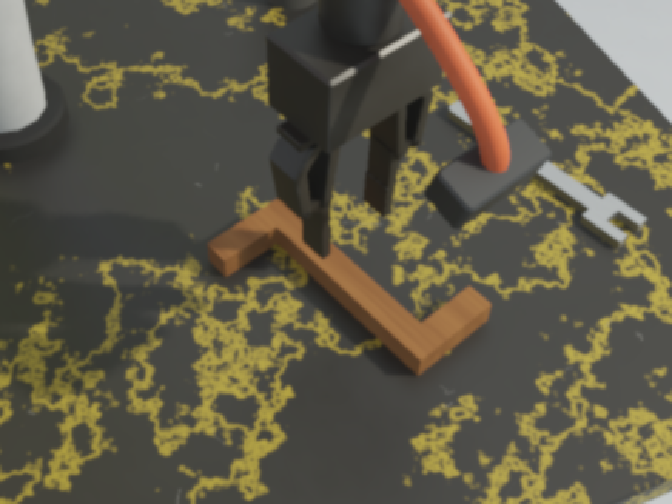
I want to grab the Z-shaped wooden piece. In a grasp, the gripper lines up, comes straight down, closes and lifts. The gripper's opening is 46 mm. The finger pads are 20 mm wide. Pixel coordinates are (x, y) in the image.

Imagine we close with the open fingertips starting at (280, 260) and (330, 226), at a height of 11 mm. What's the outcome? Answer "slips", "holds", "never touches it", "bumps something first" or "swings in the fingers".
holds
